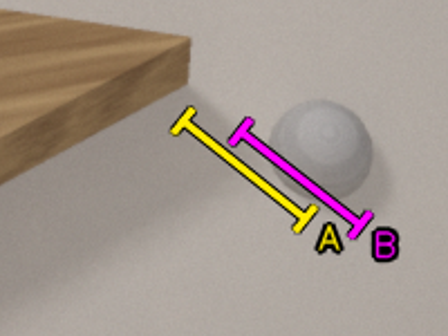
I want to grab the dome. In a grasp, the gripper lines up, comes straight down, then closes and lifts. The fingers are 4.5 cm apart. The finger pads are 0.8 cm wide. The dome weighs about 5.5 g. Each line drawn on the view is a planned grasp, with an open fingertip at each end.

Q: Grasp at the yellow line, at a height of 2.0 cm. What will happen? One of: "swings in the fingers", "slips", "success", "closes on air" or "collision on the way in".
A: closes on air
